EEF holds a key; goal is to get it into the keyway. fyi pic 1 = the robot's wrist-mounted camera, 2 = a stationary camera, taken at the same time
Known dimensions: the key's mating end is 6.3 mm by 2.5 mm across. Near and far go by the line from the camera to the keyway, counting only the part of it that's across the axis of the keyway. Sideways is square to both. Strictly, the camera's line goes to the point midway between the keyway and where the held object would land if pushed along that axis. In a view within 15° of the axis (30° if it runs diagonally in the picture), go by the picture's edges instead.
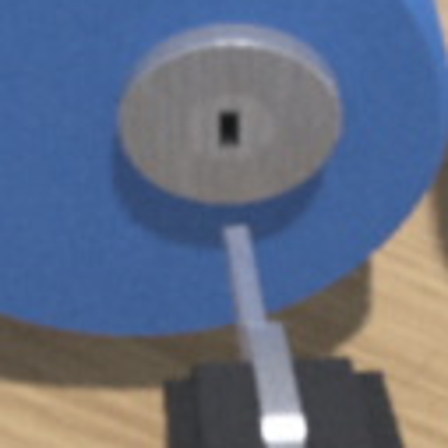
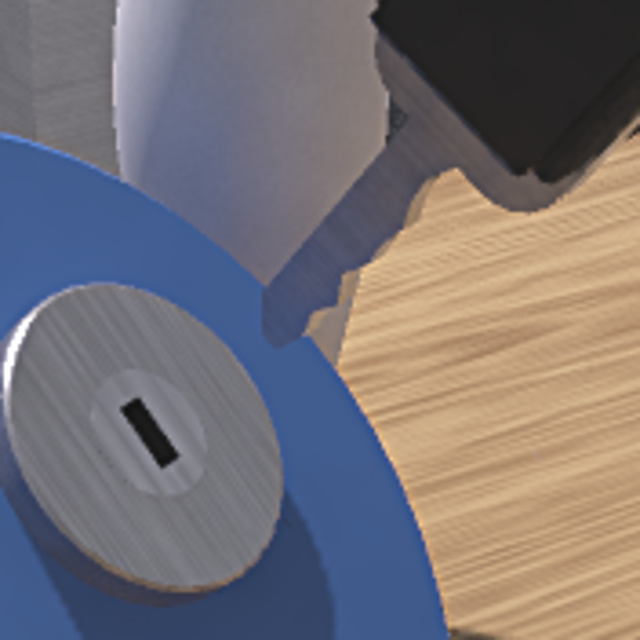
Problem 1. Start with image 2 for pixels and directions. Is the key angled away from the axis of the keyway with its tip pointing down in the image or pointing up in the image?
down
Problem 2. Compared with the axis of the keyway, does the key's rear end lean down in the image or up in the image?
up
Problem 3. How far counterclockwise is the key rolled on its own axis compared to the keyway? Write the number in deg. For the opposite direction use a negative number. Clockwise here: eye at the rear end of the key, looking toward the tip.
-1
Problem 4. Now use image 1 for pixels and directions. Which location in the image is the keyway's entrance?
(228, 128)
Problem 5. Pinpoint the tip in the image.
(233, 232)
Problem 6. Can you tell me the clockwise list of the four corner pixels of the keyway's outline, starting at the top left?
(218, 110), (239, 110), (238, 146), (218, 146)
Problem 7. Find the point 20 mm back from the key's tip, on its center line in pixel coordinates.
(253, 341)
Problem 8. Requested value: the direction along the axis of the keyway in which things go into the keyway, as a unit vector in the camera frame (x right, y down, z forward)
[0.07, -0.70, 0.72]
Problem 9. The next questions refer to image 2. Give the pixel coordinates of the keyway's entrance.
(149, 433)
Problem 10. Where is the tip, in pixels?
(277, 336)
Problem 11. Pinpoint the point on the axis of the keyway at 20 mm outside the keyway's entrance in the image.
(283, 333)
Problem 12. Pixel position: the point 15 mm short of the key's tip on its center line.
(377, 221)
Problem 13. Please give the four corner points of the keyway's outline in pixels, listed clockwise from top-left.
(118, 408), (138, 396), (180, 457), (161, 470)
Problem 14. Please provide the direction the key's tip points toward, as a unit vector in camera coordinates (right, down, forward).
[-0.46, 0.55, 0.70]
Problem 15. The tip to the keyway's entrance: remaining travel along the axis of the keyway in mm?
19.2 mm
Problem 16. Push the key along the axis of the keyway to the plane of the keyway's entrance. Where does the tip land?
(148, 431)
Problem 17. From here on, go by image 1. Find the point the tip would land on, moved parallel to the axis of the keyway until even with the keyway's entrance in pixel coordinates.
(228, 127)
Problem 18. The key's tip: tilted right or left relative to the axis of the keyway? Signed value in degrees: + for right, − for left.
-5
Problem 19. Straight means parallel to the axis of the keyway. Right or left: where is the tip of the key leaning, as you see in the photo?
left
